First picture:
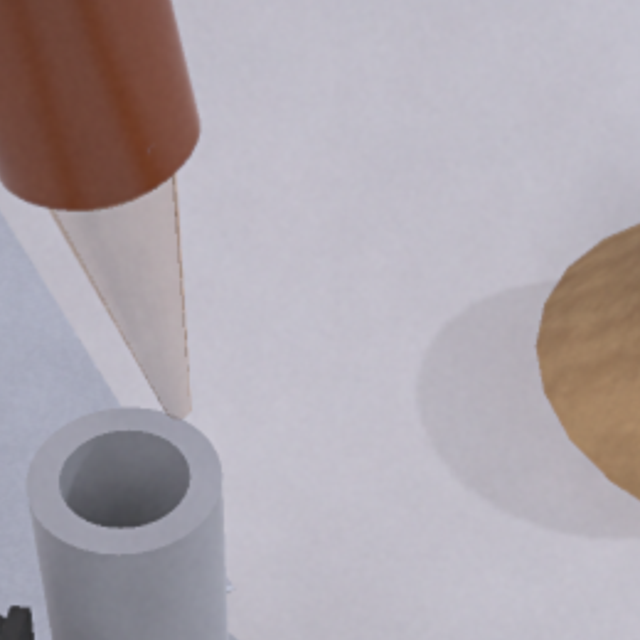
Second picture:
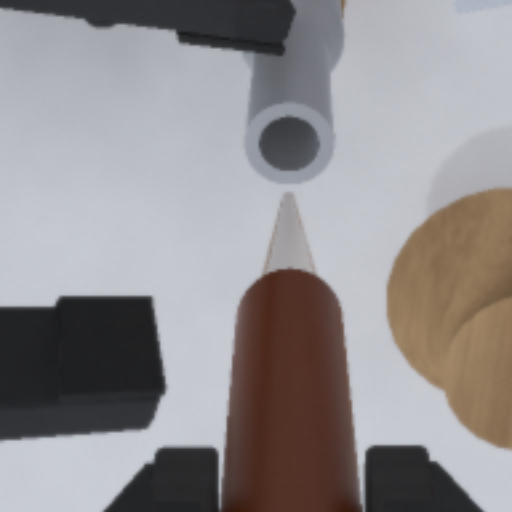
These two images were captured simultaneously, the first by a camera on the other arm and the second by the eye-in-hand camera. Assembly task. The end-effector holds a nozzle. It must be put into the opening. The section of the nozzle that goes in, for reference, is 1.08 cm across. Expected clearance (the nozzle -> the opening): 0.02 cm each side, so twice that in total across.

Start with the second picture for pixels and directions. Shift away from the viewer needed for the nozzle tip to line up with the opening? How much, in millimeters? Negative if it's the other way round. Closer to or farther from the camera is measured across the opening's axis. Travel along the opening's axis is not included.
-5.1
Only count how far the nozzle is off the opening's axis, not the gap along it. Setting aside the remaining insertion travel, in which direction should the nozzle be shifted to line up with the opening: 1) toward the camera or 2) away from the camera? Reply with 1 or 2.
1
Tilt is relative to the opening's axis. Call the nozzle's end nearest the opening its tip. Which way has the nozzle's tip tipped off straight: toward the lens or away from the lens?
Away from the lens, by 9°.
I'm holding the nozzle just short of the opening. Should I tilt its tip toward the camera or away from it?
Toward the camera.
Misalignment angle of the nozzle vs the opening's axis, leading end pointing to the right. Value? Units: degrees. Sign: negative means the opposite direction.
-1
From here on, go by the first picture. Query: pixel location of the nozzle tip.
(178, 410)
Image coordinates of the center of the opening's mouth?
(124, 478)
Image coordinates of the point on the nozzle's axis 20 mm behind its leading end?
(125, 233)
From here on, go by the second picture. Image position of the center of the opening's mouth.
(289, 144)
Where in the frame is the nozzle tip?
(288, 197)
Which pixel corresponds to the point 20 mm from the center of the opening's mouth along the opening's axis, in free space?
(287, 228)
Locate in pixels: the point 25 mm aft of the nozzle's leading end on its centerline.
(289, 301)
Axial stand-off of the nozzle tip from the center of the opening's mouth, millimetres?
7.3 mm
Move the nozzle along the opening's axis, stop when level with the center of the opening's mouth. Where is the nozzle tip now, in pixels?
(289, 168)
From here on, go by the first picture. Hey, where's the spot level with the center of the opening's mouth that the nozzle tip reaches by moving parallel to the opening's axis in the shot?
(182, 467)
